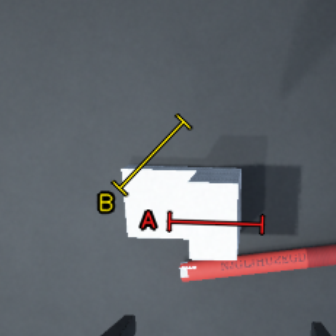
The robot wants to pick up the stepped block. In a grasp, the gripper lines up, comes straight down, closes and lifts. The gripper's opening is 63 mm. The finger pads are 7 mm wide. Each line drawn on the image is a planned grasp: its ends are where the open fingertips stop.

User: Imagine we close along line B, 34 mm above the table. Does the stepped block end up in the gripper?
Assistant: No
